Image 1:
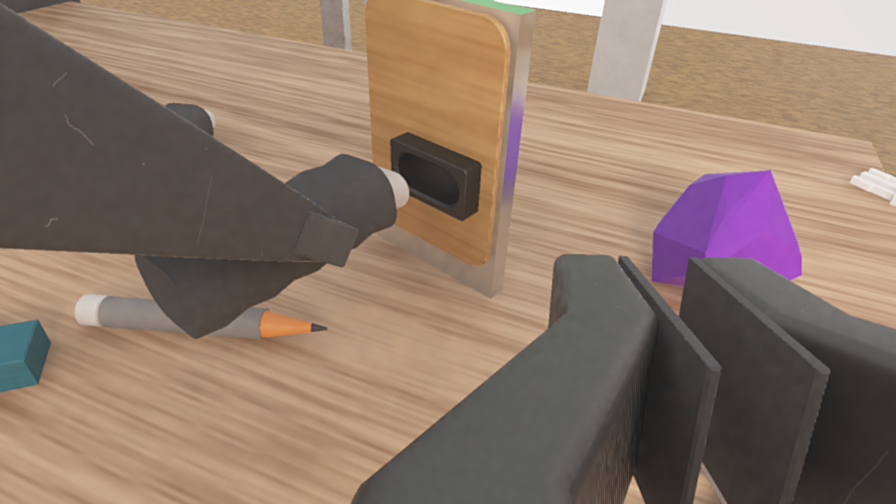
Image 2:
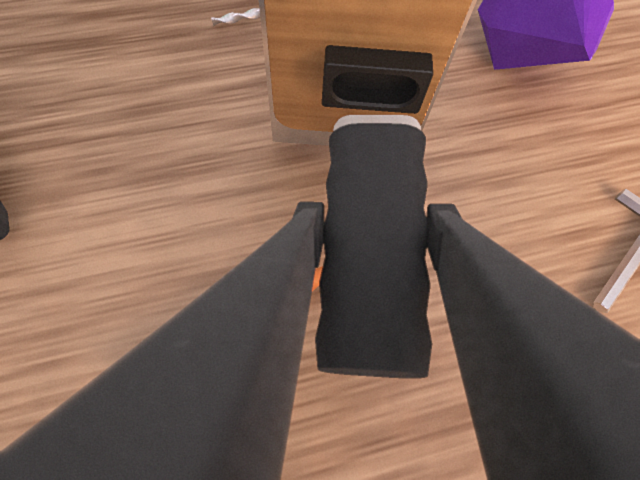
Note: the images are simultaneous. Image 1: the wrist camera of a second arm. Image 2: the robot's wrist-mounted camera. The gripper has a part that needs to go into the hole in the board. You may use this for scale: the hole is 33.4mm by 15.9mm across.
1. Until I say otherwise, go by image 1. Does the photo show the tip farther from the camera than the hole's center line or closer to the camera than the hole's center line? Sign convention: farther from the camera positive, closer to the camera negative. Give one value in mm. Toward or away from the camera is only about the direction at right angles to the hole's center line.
-5.3
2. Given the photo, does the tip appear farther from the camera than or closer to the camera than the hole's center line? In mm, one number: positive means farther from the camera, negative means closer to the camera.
-5.3
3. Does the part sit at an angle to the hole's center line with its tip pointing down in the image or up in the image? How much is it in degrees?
Up, 1.3°
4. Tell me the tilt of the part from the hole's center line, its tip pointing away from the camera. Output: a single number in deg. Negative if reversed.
-1.4
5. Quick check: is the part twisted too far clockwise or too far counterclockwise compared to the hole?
counterclockwise
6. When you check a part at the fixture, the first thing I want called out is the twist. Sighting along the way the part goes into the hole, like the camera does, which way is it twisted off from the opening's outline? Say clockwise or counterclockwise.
counterclockwise
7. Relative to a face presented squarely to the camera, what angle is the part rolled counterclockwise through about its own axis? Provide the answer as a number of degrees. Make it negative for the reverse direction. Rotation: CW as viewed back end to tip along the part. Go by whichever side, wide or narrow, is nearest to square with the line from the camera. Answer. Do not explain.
-32.0
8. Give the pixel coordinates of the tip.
[381, 181]
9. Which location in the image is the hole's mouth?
[425, 179]
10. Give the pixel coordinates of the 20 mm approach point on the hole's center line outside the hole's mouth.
[390, 198]
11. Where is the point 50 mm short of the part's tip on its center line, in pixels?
[266, 242]
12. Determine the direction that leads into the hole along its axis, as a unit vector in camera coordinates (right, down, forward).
[0.65, -0.44, 0.62]
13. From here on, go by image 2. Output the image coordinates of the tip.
[376, 126]
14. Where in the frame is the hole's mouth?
[374, 90]
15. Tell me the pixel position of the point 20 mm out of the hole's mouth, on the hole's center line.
[373, 132]
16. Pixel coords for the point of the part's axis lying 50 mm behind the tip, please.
[374, 260]
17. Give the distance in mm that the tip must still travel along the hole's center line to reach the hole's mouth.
24.2 mm
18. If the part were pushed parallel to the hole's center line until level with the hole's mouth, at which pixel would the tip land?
[377, 73]
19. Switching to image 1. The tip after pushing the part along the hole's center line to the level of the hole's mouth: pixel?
[425, 159]
